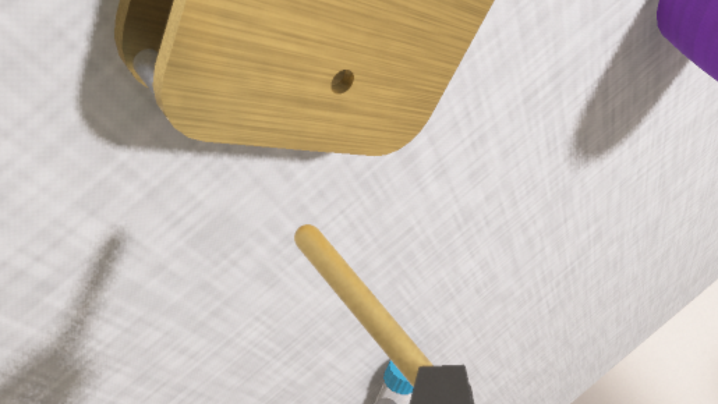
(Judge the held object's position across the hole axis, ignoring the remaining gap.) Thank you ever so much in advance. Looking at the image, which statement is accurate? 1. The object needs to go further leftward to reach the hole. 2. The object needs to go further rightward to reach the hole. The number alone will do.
2
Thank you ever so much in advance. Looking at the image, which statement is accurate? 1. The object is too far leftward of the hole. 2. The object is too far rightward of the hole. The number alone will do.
1
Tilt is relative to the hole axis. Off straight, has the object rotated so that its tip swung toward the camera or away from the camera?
Toward the camera
